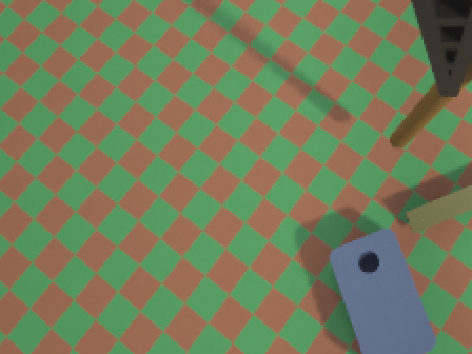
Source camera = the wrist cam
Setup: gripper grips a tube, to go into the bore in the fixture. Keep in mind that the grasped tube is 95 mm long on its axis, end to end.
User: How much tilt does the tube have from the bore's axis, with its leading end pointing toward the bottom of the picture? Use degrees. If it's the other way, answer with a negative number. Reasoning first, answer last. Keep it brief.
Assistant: Leading end at (398, 139)
50 mm back along its center line: (432, 103)
If it were straight, that would be at (393, 95)
The difference has a component of 7.4 px toward the bottom of the picture
At about 3.25 px/mm, that's 7.4 / 3.25 = 2.3 mm
Its upper end leans asin(2.3 / 50) = 3° that way, so its leading end points toward the top of the picture
Answer: -3
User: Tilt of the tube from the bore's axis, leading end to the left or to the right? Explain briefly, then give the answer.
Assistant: Leading end at (398, 139)
50 mm back along its center line: (432, 103)
If it were straight, that would be at (393, 95)
The difference has a component of 38.4 px to the right
At about 3.43 px/mm, that's 38.4 / 3.43 = 11.2 mm
Its upper end leans asin(11.2 / 50) = 13° that way, so its leading end points to the left
Answer: Left
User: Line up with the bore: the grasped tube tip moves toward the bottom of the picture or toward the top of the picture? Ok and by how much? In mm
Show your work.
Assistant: Leading end at (398, 139), bore at (368, 262)
Gap along the axis ≈ 8.0 mm
Pushed straight in, it lands at (398, 145)
Its miss has a component of 116.3 px toward the top of the picture
Scale that way ≈ 2.76 px/mm
Offset = 116.3 / 2.76 = 42.1 mm
Answer: Down, 42.1 mm
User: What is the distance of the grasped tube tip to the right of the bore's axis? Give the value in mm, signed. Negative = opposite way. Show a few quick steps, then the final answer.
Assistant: Leading end at (398, 139), bore at (368, 262)
Gap along the axis ≈ 8.0 mm
Pushed straight in, it lands at (398, 145)
Its miss has a component of 30.5 px to the right
Scale that way ≈ 2.73 px/mm
Offset = 30.5 / 2.73 = 11.2 mm
Answer: 11.2
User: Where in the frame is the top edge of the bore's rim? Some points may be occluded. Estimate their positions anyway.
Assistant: (368, 251)
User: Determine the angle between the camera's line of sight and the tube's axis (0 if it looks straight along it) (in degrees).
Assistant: 17°
